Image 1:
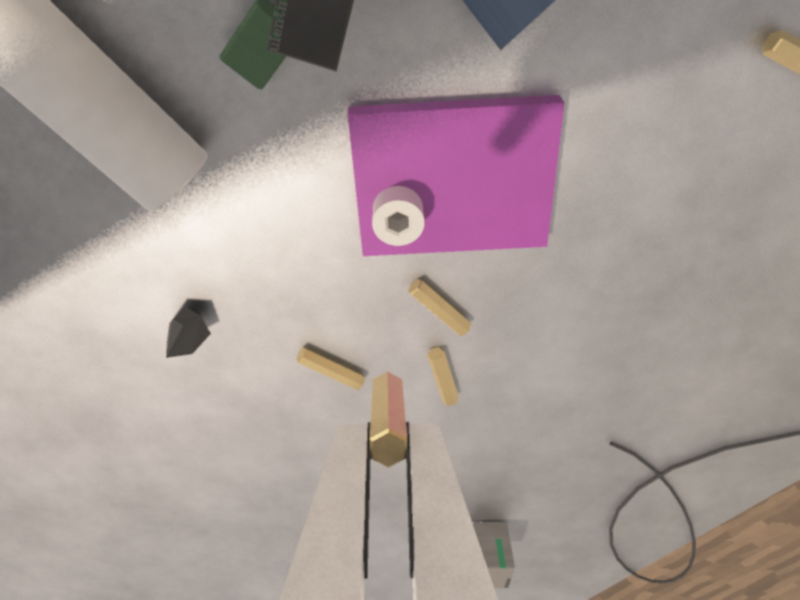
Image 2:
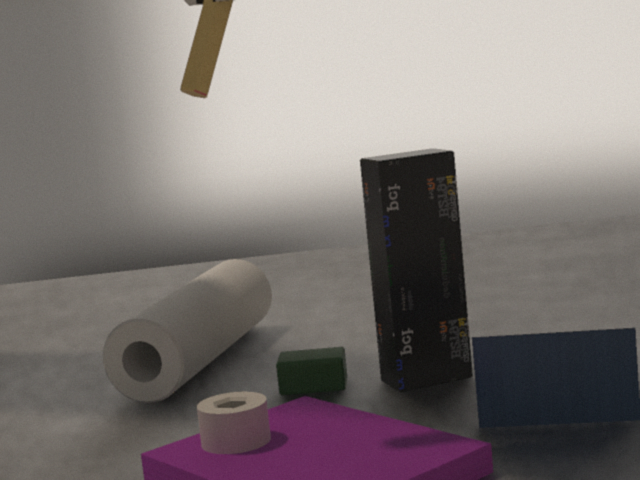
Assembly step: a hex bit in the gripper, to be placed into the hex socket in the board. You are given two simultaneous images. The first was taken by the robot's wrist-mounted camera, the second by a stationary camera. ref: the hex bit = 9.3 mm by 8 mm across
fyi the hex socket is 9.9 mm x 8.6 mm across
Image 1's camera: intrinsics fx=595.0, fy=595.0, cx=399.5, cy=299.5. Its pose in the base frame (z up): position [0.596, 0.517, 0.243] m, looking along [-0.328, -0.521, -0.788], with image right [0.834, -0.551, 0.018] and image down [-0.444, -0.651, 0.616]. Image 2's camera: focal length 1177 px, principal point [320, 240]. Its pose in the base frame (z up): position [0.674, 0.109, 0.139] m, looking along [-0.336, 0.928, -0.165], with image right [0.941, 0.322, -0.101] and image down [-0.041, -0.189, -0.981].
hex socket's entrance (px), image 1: [398, 223]
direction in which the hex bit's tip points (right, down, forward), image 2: [-0.25, 0.96, -0.09]
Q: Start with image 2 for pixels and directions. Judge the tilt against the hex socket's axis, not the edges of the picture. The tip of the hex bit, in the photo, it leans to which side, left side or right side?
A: left
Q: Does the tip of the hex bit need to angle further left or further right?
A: Further right
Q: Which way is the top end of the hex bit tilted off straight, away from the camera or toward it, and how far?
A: Away from the camera, 13 degrees
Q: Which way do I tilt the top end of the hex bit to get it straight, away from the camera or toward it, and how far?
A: Toward the camera, 13 degrees
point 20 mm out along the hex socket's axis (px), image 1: [399, 251]
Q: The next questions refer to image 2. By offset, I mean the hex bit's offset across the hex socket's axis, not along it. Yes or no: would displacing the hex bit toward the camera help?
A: Yes
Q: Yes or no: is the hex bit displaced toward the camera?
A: No
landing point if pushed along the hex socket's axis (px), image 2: [229, 397]
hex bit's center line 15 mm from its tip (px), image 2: [206, 44]
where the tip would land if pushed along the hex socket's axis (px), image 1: [387, 219]
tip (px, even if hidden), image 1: [387, 386]
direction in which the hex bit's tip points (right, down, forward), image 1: [-0.03, -0.22, 0.97]
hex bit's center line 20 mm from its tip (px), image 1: [388, 416]
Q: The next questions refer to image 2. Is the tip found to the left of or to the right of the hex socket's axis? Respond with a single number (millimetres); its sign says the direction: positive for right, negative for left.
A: 0
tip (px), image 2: [193, 94]
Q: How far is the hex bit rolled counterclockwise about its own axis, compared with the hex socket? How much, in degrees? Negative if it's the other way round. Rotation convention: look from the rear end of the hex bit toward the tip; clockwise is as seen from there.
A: -3
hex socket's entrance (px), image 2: [231, 402]
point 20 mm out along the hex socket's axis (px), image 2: [223, 336]
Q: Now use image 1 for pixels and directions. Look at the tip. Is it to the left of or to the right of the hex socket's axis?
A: left
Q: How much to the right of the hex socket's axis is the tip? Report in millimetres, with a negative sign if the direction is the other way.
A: -4
